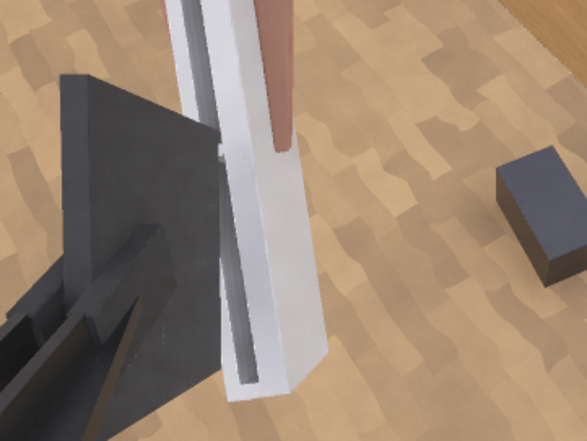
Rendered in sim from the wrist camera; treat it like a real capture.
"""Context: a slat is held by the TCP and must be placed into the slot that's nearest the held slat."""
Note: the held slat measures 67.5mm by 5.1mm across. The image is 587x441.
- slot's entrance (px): (232, 270)
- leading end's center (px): (211, 250)
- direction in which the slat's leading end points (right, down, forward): [0.00, -0.04, 1.00]
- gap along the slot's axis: 8.2 mm
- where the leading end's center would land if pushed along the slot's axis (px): (220, 249)
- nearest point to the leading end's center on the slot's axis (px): (223, 272)

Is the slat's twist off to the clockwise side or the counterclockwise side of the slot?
clockwise

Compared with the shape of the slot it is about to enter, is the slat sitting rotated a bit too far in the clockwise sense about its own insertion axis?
Yes

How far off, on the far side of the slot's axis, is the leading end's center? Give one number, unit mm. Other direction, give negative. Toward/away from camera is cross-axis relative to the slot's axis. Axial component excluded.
2.4

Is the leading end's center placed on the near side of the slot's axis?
no
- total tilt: 0 degrees
